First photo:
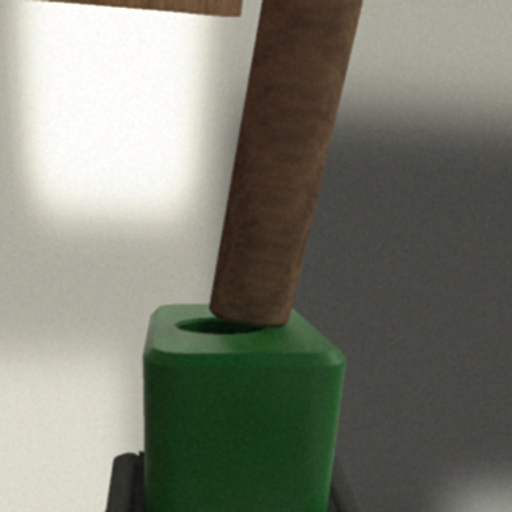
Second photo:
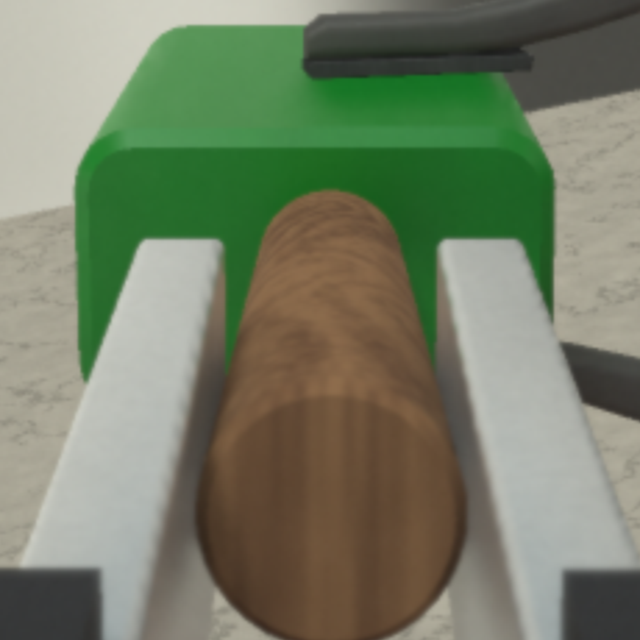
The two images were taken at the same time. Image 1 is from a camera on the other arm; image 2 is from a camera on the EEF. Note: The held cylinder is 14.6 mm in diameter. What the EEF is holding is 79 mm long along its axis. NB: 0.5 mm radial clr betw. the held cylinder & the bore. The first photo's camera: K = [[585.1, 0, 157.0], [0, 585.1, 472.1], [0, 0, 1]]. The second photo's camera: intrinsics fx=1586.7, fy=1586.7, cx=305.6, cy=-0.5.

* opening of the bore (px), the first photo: (220, 325)
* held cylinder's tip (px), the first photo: (247, 318)
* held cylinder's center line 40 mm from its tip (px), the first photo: (301, 54)
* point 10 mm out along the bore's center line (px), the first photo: (222, 267)
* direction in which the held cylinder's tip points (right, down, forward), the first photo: [-0.14, 0.90, 0.42]
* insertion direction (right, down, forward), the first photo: [0.01, 0.91, 0.42]
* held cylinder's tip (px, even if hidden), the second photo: (330, 260)
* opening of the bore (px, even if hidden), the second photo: (331, 302)
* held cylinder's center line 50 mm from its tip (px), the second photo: (330, 382)
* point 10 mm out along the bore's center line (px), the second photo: (331, 337)
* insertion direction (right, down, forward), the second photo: [0.01, -0.15, 0.99]
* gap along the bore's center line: 1.1 mm
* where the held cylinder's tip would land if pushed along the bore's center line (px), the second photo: (330, 257)
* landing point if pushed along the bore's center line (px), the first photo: (247, 325)
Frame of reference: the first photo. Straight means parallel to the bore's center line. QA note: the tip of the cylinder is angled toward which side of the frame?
Left
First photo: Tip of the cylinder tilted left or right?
Left
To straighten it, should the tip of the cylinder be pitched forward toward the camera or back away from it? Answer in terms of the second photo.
The tip should be pitched forward toward the camera.
